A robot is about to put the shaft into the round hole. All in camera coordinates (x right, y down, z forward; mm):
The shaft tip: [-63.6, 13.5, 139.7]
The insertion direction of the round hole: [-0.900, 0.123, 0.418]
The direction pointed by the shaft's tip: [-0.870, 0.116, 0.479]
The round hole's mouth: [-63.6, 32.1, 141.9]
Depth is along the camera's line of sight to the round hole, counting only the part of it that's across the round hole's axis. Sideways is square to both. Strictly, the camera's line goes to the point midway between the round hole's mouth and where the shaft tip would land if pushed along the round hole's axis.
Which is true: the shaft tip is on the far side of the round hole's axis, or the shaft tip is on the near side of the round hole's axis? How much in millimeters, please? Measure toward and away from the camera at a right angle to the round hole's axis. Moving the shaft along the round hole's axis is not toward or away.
Near side, 3.4 mm

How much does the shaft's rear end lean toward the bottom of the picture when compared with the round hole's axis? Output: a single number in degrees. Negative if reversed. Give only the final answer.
1

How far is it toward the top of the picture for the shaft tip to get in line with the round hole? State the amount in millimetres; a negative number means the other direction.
-18.2

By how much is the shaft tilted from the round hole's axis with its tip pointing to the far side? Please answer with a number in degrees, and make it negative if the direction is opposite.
4
